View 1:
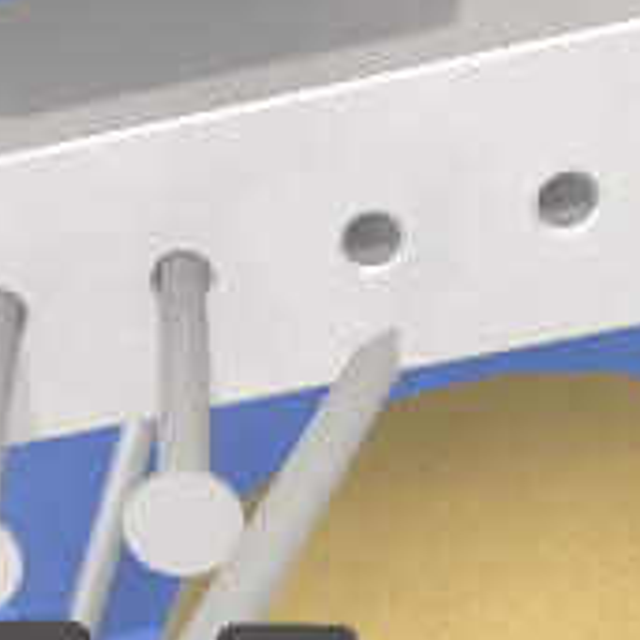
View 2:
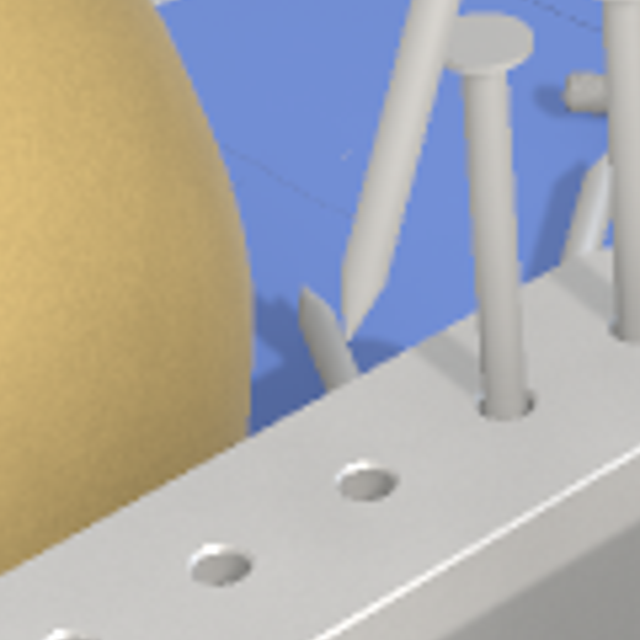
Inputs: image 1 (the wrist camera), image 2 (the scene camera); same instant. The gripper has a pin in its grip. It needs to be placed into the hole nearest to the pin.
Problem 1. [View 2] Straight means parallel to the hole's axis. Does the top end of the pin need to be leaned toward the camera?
Yes

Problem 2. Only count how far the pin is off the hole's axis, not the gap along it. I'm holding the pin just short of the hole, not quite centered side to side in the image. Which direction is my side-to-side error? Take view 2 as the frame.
Leftward.

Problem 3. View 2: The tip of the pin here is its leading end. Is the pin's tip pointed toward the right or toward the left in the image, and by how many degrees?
Toward the left, 18°
